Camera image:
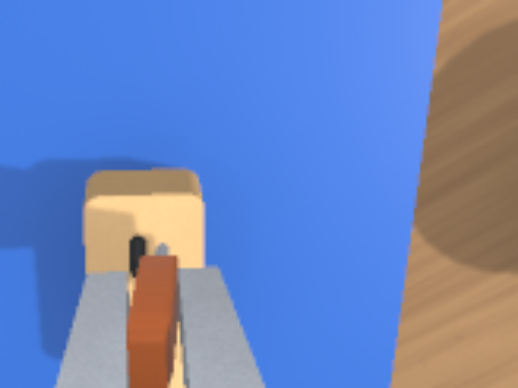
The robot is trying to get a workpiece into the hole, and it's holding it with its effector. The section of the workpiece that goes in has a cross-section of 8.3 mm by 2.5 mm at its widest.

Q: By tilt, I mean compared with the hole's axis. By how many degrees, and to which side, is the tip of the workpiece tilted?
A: 5.6° to the right

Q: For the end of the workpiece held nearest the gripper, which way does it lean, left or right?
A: left

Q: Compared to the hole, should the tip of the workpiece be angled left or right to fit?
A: Left.

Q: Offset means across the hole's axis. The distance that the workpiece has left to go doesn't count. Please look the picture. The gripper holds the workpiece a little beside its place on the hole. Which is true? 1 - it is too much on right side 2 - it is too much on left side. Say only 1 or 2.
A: 1
